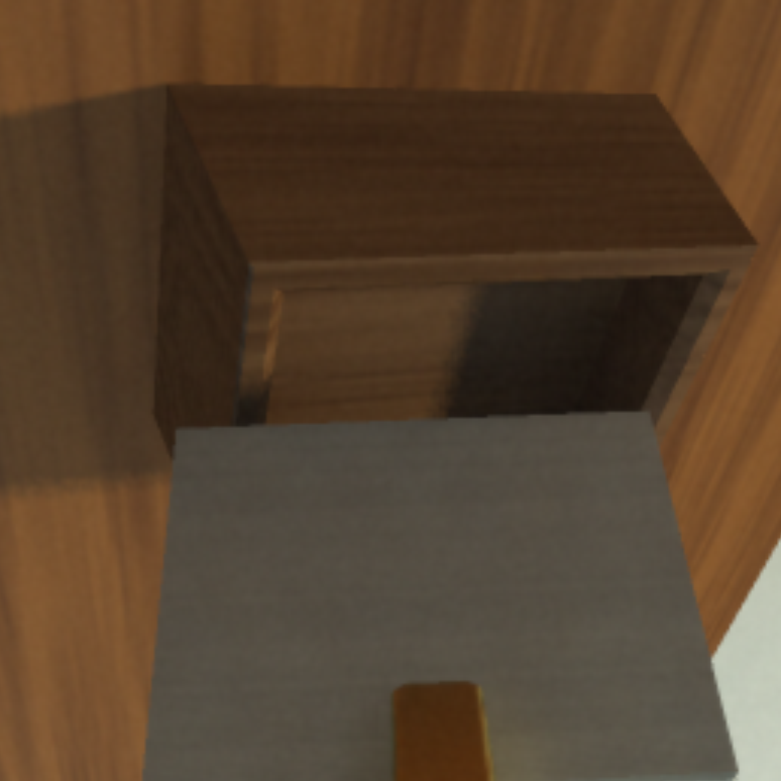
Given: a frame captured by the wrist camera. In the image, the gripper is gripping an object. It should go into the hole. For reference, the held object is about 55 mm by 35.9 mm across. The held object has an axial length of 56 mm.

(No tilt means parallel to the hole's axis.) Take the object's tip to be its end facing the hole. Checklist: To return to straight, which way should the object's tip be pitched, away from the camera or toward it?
The tip should be pitched 16° toward the camera.
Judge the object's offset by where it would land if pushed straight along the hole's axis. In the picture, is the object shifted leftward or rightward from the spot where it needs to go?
It's shifted leftward.
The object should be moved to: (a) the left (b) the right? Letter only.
b
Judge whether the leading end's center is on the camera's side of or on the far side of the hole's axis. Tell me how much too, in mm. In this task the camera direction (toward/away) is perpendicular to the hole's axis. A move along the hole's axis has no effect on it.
far side, 1 mm
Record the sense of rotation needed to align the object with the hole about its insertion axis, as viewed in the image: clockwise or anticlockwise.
clockwise
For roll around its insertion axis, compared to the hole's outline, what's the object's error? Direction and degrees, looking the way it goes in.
Counterclockwise 13°
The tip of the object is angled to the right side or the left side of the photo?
It is angled to the right side.
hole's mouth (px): (475, 418)
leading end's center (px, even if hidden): (418, 540)
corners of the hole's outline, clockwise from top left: (289, 304), (711, 284), (609, 500), (254, 544)
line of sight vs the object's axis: 40 deg
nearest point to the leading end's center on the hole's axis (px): (509, 484)
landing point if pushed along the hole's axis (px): (386, 474)
